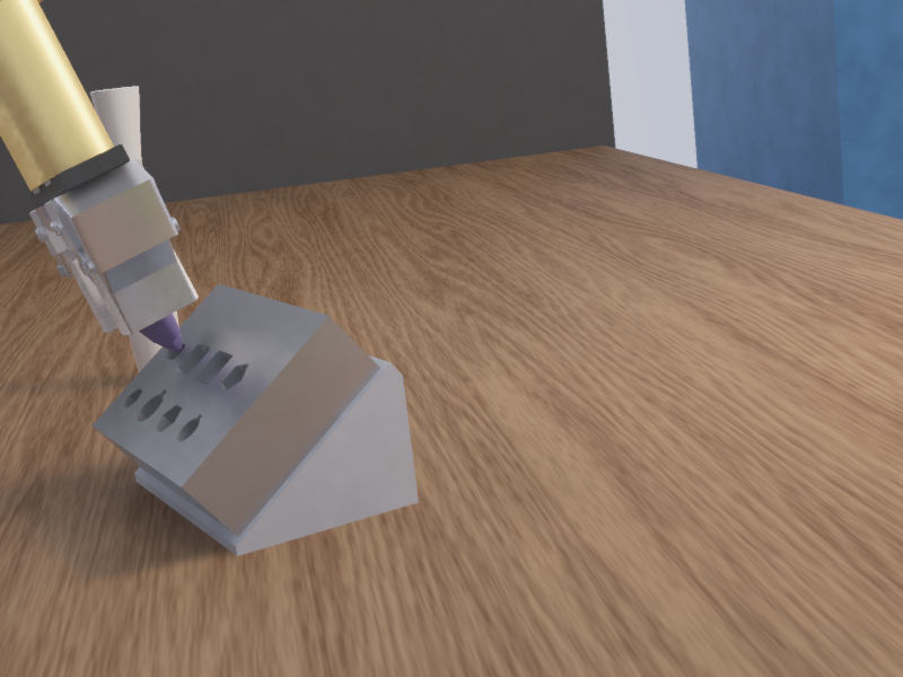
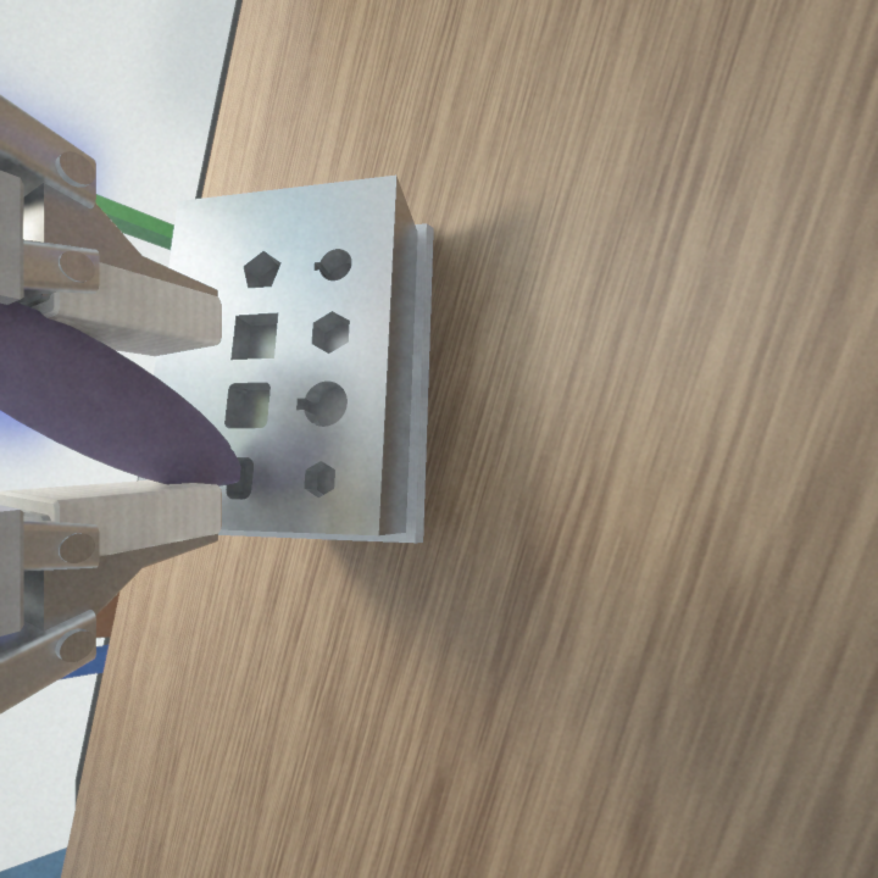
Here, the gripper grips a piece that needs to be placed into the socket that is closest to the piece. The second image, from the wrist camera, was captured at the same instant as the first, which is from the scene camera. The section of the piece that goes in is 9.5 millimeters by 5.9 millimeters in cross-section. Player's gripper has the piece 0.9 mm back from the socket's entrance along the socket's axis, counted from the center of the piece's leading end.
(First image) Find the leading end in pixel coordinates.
[176, 347]
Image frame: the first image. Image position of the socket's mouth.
[175, 350]
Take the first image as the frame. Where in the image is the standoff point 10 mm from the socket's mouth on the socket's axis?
[154, 332]
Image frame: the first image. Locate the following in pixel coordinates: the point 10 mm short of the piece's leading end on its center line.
[160, 328]
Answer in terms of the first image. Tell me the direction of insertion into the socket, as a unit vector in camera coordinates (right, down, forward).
[0.61, 0.65, 0.45]
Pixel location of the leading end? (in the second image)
[234, 473]
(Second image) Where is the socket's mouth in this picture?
[239, 478]
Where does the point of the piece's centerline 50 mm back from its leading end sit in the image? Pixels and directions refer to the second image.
[26, 360]
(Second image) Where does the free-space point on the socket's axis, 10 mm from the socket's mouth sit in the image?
[213, 474]
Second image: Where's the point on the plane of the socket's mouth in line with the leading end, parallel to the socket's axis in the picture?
[236, 474]
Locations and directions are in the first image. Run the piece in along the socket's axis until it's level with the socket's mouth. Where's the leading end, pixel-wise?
[177, 349]
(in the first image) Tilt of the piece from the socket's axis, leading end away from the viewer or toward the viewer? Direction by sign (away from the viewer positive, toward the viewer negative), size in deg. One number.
14
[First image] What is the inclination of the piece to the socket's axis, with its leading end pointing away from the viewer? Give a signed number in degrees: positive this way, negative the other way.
14
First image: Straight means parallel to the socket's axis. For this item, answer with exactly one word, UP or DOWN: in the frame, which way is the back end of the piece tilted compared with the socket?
UP
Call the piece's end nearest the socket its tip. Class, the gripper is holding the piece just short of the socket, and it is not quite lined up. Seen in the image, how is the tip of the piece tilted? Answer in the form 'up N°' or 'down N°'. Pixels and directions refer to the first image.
down 7°
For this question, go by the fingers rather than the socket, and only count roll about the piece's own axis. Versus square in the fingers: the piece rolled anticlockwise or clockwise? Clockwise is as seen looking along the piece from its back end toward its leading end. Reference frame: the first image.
anticlockwise
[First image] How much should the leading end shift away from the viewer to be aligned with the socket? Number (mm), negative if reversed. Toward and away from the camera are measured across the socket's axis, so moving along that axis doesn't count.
0.9
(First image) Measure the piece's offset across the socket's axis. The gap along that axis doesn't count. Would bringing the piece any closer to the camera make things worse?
Yes
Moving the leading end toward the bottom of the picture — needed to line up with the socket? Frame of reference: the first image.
yes
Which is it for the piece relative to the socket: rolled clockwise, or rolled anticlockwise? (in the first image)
anticlockwise
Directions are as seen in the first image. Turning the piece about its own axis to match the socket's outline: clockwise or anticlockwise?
clockwise
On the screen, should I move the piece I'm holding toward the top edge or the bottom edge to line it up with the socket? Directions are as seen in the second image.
bottom
